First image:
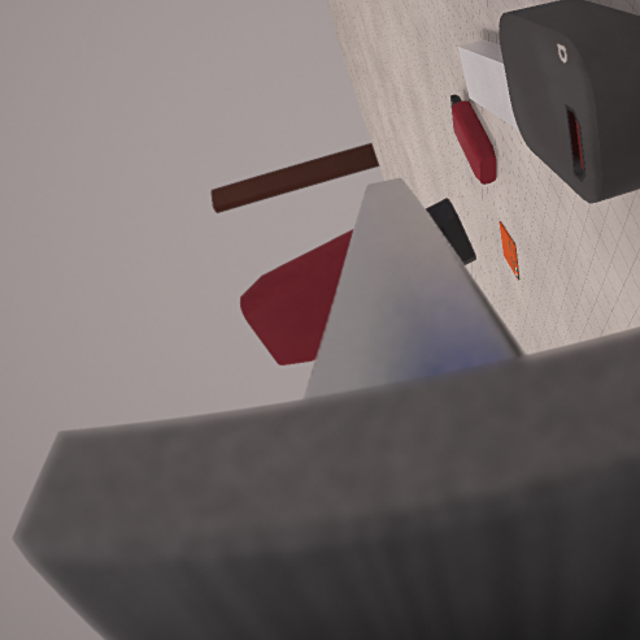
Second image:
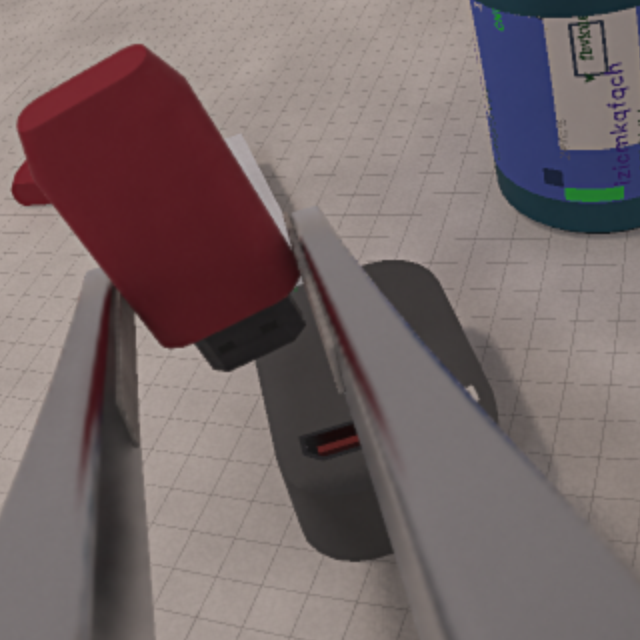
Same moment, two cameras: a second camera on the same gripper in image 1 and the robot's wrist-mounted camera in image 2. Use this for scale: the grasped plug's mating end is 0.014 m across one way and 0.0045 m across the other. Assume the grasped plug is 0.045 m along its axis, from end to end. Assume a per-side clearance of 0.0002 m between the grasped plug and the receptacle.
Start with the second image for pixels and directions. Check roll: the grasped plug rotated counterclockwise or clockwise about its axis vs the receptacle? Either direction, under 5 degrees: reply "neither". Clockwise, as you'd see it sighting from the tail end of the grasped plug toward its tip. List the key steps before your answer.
Across its tip, its midline runs from x=213, y=368 to x=306, y=324
Matched to the receptacle, that would run from x=213, y=368 to x=306, y=324
So it's rolled about 0°
Answer: neither
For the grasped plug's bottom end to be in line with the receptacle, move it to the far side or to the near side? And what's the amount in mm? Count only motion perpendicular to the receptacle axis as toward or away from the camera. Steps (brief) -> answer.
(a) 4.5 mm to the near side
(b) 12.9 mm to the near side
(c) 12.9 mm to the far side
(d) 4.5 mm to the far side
The second image: tip at x=259, y=347, receptacle at x=351, y=436
The first image: tip at x=464, y=230, receptacle at x=576, y=145
Let g be the gap along the axis, d the offset away from the second image's camera, and s the offset to the right in the second image
s ≈ -8.8 mm
In the second image it looks 14.9 mm out along the axis: 0.68 g + 0.73 d + 0.03 s = 14.9
In the first image it looks 25.3 mm out along the axis: 0.94 g + 0.32 d - 0.14 s = 25.3
Solving: g = 27.1 mm, d = -4.5 mm
Answer: d
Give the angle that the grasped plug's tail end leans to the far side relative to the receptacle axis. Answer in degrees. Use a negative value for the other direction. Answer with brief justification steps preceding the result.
If it were straight, the grasped plug would be seen about 50° from end-on
It's seen about 50° from end-on
Its tail end leans 50 - 50 = 0°
Answer: 0
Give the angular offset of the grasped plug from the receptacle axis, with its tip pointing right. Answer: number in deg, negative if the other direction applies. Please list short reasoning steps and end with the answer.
Tip at x=259, y=347
30 mm back along its center line: x=147, y=184
If it were straight, that would be at x=194, y=162
The difference has a component of 51.8 px left
At about 8.49 px/mm, that's 51.8 / 8.49 = 6.1 mm
Its tail end leans asin(6.1 / 30) = 12° that way, so its tip points right
Answer: 12
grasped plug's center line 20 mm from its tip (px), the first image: x=372, y=277
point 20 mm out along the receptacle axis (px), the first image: x=485, y=171
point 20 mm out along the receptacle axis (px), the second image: x=325, y=344
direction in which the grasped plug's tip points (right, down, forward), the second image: [0.51, 0.71, 0.48]
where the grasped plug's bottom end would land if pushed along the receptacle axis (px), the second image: x=303, y=474
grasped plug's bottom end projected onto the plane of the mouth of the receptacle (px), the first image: x=590, y=192
